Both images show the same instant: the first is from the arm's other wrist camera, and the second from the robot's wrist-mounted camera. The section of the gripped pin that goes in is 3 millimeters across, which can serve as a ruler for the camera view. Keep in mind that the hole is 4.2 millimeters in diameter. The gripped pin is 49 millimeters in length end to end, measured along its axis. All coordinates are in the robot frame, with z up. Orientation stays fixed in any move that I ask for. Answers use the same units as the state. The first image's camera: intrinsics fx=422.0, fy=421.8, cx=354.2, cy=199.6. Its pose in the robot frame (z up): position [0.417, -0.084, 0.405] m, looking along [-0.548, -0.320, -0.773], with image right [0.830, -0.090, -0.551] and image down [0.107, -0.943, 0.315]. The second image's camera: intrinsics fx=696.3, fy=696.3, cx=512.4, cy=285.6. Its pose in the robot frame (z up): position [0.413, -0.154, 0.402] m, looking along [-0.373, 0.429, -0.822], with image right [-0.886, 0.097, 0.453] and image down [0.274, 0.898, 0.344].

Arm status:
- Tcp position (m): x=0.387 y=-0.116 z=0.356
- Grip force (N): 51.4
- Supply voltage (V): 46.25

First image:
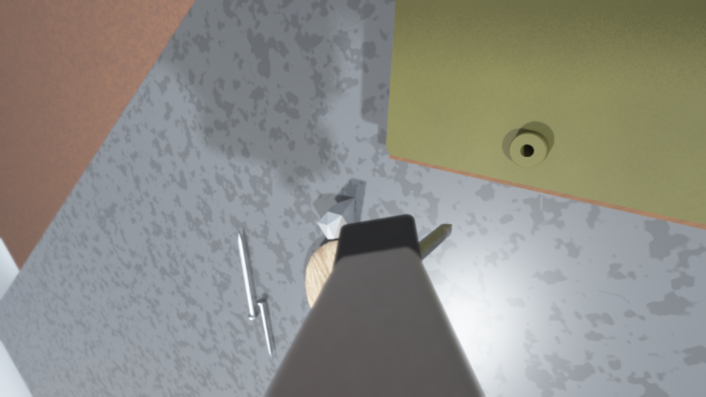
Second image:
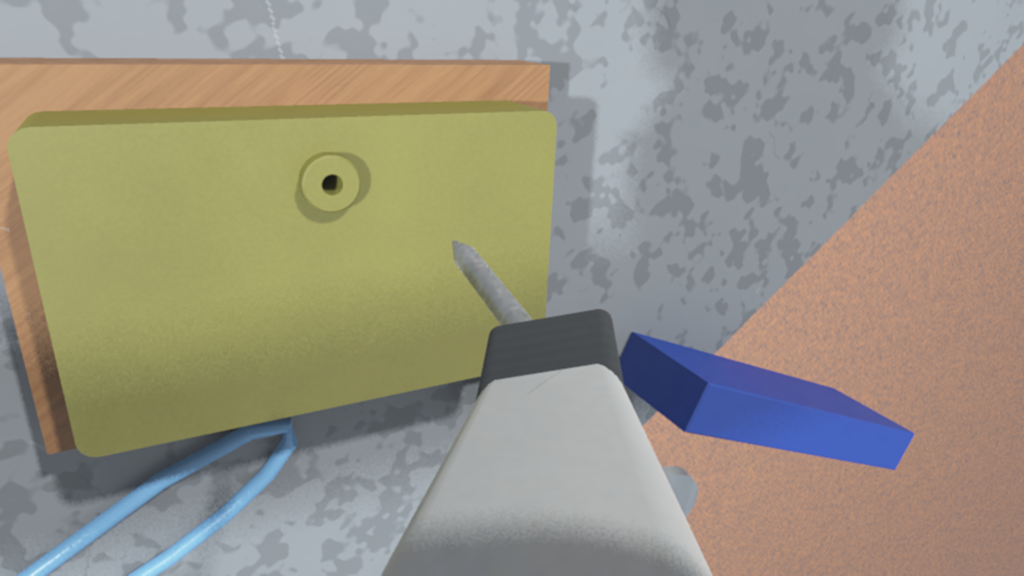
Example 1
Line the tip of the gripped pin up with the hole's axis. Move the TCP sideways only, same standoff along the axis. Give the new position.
x=0.391 y=-0.112 z=0.356
